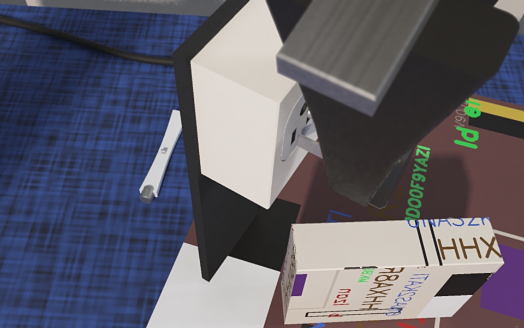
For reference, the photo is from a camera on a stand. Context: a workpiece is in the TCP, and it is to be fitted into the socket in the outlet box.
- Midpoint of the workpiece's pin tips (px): x=307, y=120
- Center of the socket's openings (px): x=302, y=117
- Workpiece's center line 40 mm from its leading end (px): x=401, y=166
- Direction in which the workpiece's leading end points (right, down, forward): [-0.86, -0.44, 0.27]
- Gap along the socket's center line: 2.0 mm
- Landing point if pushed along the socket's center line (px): x=302, y=118
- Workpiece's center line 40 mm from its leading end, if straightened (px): x=401, y=166
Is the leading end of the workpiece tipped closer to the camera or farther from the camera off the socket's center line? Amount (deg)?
0°
